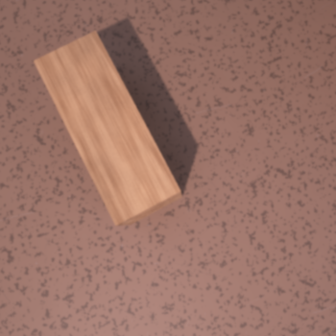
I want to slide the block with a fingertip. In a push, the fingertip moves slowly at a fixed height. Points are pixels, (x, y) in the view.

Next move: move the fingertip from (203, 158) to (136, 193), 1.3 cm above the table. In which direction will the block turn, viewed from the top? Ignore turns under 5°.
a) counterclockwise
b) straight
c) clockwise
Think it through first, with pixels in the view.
In the view, it goes mostly left.
The center of mass is at (114, 135). Projected to the push's height, it's at (118, 140).
The push's line passes below the center of mass.
Pushing left, below the center of mass, turns it clockwise.
Answer: c
